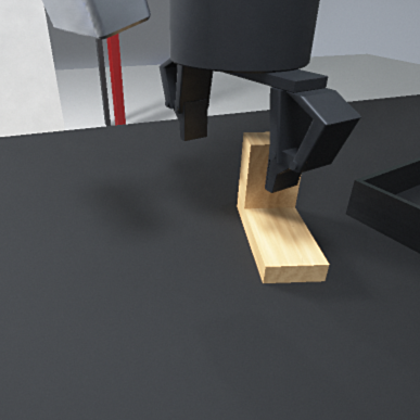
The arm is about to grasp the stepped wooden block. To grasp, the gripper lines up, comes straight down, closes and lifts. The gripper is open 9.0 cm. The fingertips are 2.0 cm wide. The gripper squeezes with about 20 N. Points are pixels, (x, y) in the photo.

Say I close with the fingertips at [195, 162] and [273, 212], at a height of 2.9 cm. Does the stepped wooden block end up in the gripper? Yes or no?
No
